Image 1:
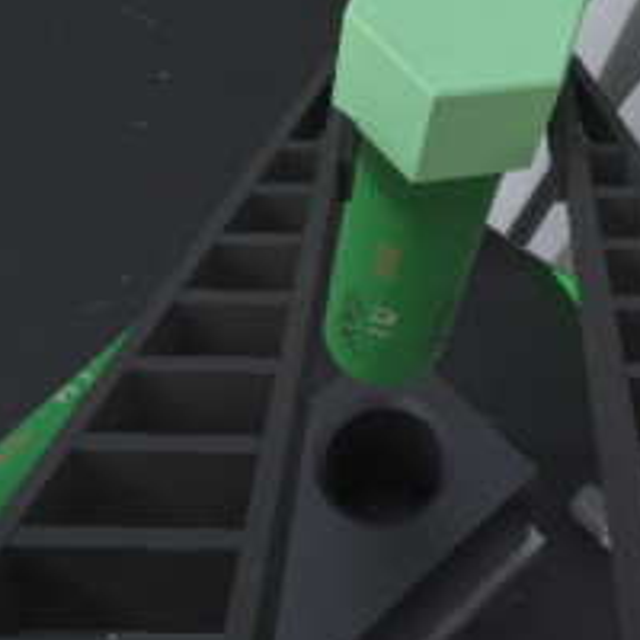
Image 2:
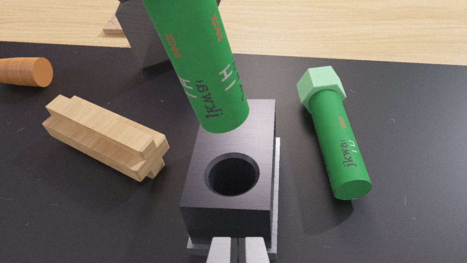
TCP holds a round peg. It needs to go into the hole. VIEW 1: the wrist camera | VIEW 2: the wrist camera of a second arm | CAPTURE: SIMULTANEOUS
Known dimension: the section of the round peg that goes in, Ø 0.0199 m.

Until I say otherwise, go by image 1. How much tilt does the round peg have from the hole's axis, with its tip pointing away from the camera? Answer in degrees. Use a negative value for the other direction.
+5

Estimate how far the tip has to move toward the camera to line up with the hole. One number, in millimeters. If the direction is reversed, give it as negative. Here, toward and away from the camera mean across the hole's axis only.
+3

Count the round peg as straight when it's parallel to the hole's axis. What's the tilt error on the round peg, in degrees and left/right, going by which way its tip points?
8° left

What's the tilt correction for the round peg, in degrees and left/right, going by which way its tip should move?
8° right
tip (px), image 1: (384, 330)
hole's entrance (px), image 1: (383, 458)
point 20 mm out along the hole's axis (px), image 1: (379, 409)
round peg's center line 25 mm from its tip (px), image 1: (404, 256)
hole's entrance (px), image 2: (231, 173)
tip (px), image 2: (224, 113)
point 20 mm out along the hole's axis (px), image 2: (227, 144)
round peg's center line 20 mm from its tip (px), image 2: (208, 74)
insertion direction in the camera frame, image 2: [0.09, 0.71, 0.70]
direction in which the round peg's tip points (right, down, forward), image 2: [0.24, 0.65, 0.72]
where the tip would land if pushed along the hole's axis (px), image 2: (234, 179)
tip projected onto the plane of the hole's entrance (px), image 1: (392, 440)

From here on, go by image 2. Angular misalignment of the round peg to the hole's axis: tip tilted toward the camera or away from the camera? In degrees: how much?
2° away

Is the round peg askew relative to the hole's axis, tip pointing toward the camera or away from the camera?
away
